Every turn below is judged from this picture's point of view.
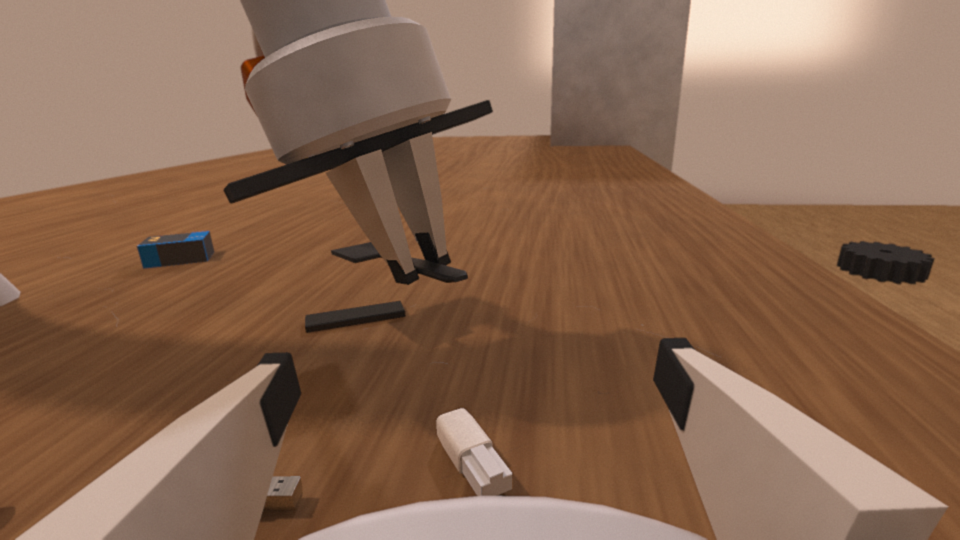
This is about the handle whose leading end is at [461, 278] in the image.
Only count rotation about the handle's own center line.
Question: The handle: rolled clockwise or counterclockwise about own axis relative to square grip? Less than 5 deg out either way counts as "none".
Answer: clockwise
